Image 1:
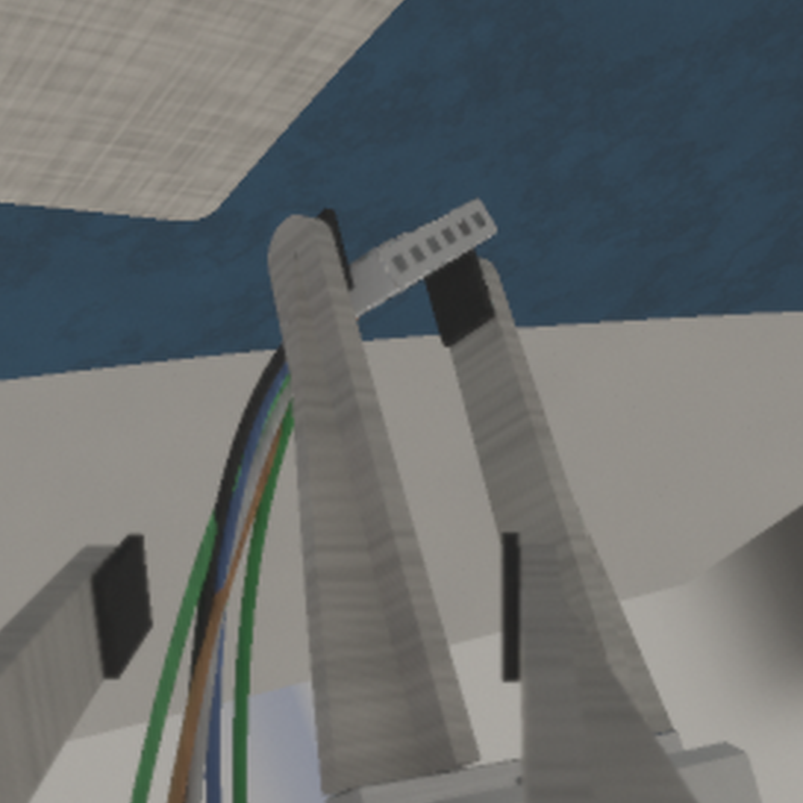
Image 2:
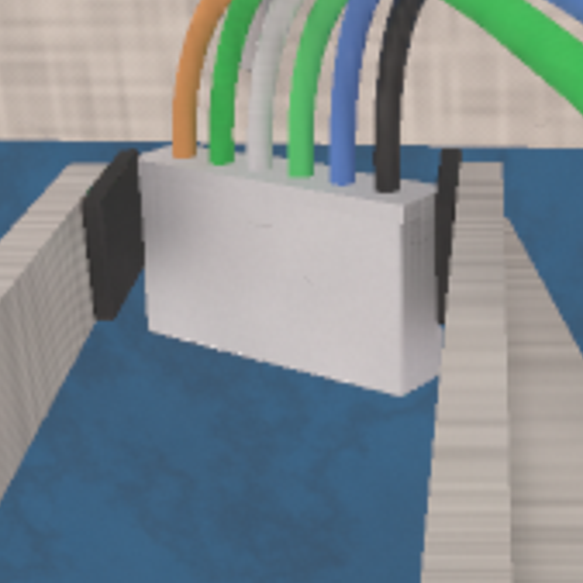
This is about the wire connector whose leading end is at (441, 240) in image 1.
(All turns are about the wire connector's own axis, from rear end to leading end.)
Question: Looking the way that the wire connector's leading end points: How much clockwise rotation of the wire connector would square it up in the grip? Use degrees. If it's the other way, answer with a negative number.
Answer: -30
